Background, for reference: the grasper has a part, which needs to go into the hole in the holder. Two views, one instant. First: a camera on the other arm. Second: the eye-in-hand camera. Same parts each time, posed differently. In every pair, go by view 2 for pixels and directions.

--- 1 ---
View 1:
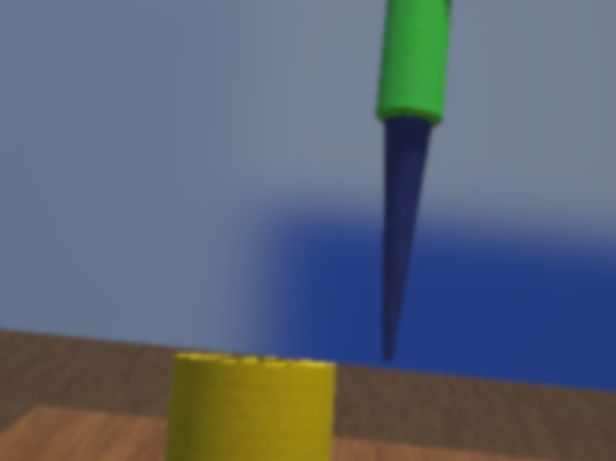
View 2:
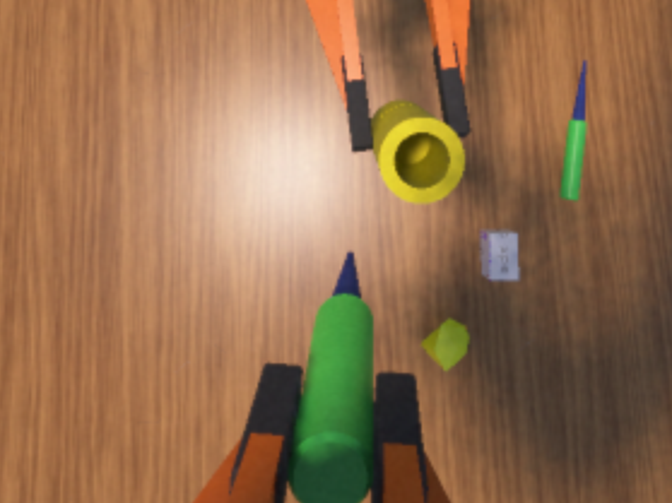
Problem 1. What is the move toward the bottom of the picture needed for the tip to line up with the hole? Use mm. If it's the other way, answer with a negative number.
-26.9
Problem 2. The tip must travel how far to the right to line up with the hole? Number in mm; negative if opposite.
21.1
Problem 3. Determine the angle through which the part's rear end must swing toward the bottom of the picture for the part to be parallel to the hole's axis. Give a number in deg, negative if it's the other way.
-3.4
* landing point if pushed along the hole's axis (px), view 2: [350, 253]

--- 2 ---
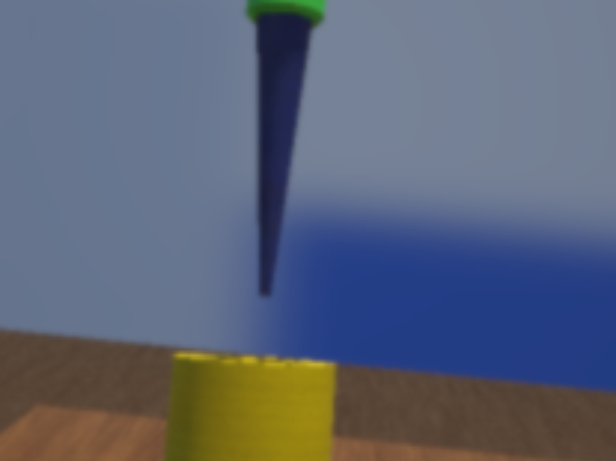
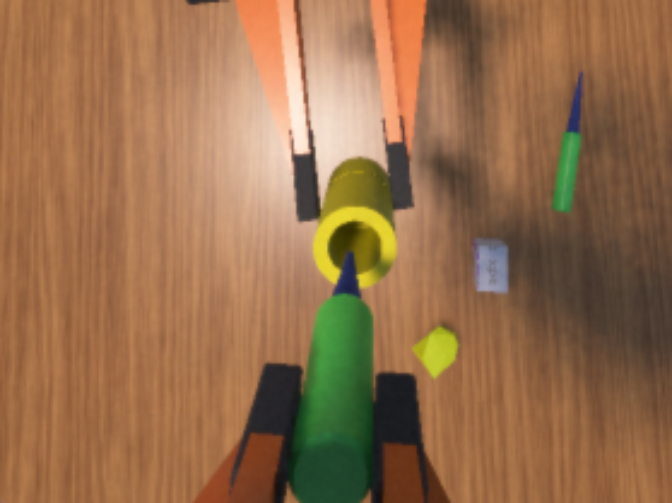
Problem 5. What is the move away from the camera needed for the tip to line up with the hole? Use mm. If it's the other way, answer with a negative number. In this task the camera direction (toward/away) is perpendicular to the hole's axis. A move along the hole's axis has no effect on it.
1.3
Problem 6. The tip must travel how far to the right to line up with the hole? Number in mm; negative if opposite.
1.1
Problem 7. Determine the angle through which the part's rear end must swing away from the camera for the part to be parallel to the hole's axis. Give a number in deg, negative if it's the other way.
0.0
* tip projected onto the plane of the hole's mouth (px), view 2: [351, 243]

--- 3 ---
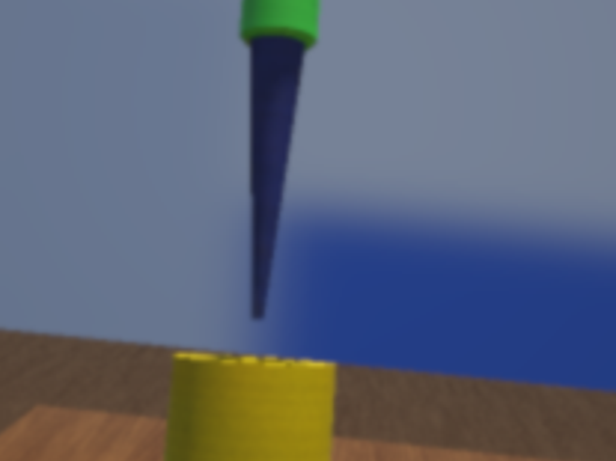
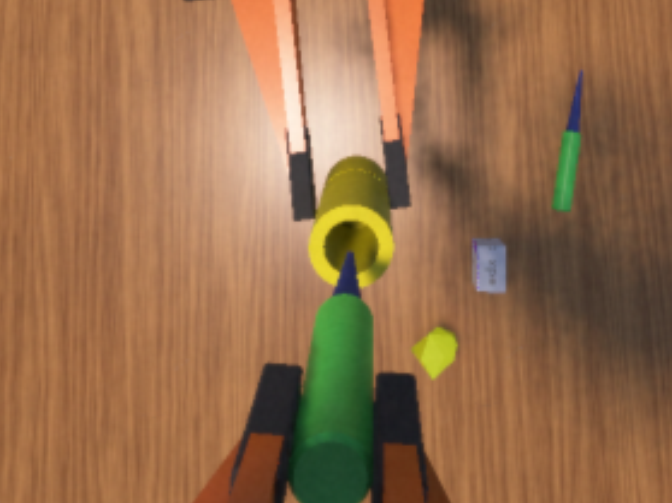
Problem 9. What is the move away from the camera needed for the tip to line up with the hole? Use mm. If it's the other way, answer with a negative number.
0.0
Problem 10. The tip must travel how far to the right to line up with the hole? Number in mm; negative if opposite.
0.0
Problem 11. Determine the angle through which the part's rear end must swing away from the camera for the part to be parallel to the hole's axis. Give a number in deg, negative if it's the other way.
0.0
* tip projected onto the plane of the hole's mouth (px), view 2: [351, 247]

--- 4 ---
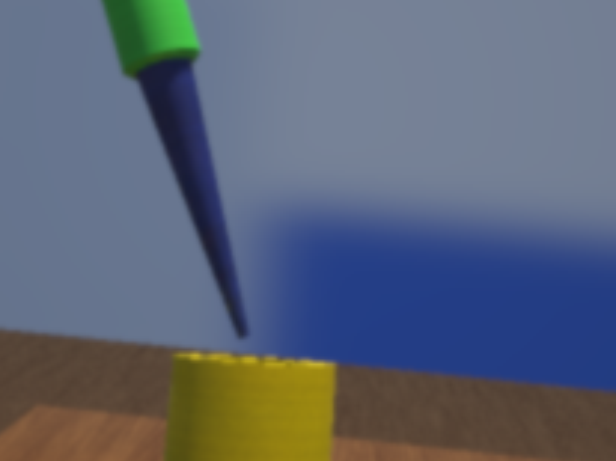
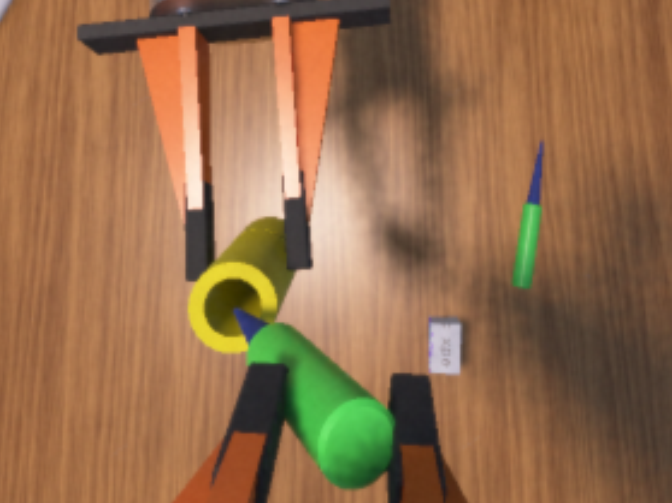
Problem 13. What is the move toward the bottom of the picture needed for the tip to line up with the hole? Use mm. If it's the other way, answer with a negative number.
-0.1
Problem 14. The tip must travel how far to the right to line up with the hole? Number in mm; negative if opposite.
-1.9
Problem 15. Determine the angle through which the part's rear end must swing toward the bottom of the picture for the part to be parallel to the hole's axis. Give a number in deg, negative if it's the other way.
4.4
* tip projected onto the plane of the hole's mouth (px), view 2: [239, 307]

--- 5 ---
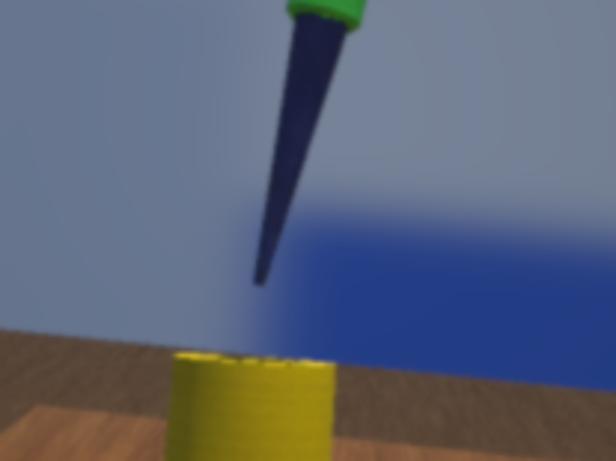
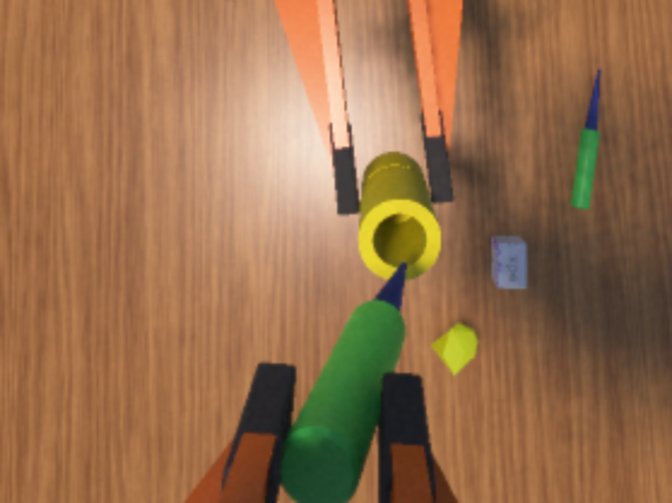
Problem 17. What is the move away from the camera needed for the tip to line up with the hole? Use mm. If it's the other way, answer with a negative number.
-3.7
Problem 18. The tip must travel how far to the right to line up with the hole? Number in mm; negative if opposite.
-0.3
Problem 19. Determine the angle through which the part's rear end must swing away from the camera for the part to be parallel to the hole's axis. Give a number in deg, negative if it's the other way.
3.2
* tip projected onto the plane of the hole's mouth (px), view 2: [402, 252]
